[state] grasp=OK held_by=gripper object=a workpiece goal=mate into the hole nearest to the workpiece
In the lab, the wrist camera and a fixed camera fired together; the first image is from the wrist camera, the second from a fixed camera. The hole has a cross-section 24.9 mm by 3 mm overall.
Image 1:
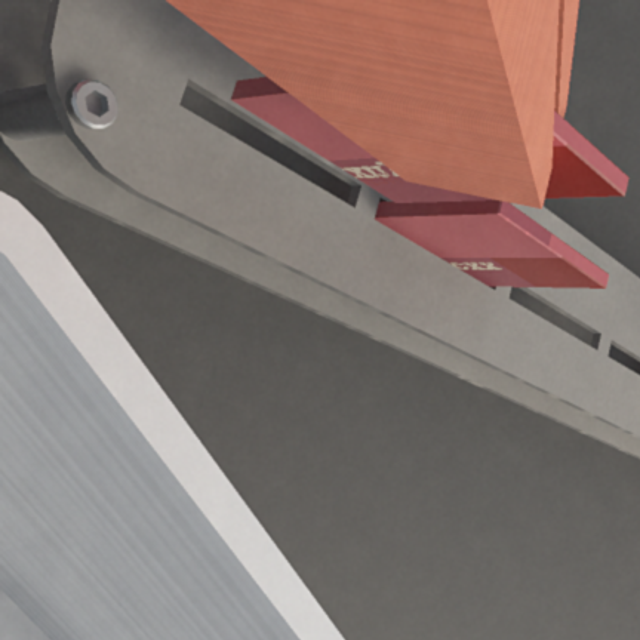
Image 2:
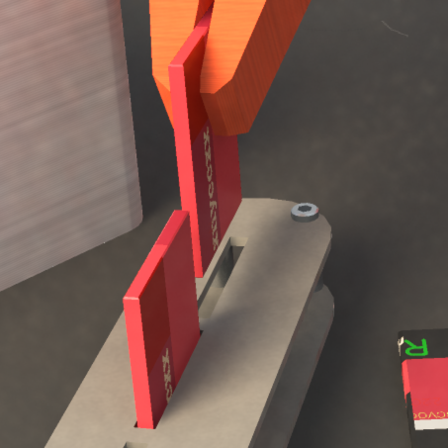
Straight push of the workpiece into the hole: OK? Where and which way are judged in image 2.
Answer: Yes. It's lined up and straight, so slide it straight in.
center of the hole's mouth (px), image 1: x=279, y=149
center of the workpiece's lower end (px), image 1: x=322, y=147
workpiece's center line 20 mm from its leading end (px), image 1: x=462, y=136
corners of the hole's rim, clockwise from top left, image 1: x=188, y=78, x=361, y=185, x=355, y=208, x=179, y=105
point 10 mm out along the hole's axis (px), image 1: x=341, y=143
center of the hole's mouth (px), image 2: x=220, y=275
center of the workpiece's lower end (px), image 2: x=216, y=238
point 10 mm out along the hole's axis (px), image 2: x=215, y=216
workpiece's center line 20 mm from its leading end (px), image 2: x=205, y=112
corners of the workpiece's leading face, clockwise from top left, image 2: x=228, y=201, x=242, y=201, x=203, y=278, x=188, y=277
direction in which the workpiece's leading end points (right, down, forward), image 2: [0.05, 0.84, 0.54]
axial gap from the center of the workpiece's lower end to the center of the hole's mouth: 6.5 mm
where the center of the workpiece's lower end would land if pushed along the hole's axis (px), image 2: x=219, y=277
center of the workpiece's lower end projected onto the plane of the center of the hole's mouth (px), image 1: x=281, y=150
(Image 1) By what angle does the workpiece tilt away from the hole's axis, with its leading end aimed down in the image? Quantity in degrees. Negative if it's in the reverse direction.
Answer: 0
